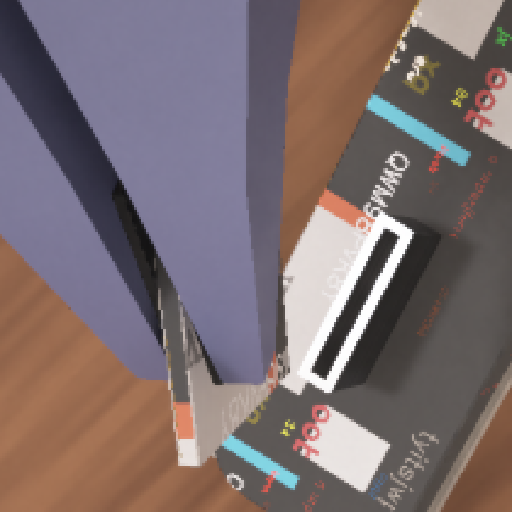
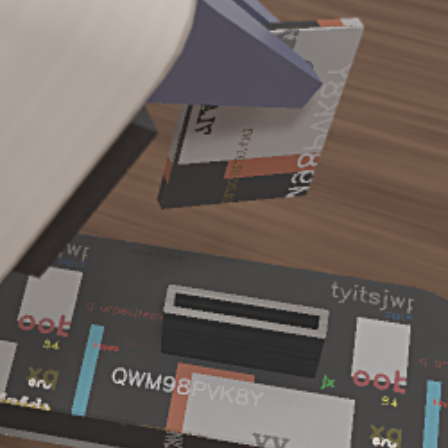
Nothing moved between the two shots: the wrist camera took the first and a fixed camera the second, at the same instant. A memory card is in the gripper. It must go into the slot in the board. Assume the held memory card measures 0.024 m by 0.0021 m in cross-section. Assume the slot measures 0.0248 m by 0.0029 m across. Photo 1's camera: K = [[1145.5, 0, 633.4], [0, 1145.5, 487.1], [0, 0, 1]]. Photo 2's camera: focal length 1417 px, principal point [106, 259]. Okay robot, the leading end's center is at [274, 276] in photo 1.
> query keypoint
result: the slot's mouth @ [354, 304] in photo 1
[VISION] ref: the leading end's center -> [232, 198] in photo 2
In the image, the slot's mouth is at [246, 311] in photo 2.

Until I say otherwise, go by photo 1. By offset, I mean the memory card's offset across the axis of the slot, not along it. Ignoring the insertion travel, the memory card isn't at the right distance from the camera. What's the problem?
It's too close to the camera.
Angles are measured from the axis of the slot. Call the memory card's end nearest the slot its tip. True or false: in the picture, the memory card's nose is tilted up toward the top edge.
True
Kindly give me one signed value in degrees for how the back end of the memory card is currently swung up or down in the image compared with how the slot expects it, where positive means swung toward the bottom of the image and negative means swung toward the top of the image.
+13°
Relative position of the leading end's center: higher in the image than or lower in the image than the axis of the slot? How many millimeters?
4.1 mm higher
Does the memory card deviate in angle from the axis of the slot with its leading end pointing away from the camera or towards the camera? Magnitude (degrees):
8 degrees away
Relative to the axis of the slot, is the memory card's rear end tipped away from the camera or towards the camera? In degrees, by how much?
8 degrees towards
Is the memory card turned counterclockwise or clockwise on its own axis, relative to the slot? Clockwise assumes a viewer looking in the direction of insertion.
Counterclockwise
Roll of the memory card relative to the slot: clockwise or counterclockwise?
Counterclockwise
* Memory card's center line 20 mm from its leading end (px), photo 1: [218, 318]
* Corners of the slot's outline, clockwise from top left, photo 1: [384, 225], [401, 236], [325, 381], [309, 371]
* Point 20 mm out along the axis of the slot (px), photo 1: [296, 308]
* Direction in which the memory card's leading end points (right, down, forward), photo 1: [0.00, -0.39, 0.92]
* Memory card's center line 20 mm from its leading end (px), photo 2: [263, 95]
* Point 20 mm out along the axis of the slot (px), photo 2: [257, 244]
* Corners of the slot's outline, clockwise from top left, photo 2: [175, 292], [320, 315], [318, 330], [172, 306]
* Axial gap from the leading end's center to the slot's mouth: 31.0 mm
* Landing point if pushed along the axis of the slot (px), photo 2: [218, 306]
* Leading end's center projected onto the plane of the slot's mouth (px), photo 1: [369, 276]
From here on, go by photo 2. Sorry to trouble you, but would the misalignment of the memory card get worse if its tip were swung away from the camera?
No
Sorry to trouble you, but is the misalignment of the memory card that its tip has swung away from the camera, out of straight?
No
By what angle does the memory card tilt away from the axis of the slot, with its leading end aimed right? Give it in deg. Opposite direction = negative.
-7
